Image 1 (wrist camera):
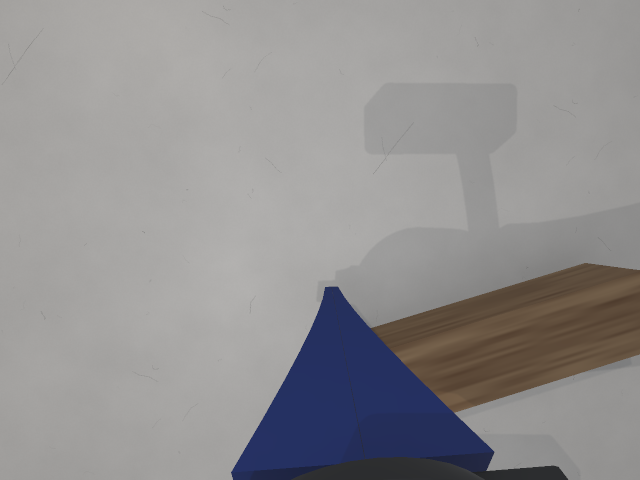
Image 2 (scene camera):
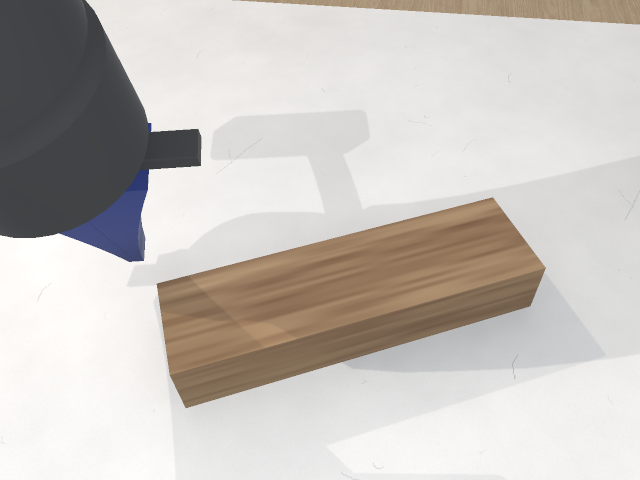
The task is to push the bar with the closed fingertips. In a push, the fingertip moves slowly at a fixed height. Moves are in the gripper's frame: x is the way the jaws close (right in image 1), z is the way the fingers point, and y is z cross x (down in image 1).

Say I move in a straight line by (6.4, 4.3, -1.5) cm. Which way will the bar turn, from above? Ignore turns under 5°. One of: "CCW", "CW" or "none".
CCW

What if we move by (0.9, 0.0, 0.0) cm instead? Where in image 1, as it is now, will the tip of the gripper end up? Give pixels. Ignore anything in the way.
(347, 293)

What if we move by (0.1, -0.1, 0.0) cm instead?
(333, 291)

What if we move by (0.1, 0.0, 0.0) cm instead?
(332, 294)
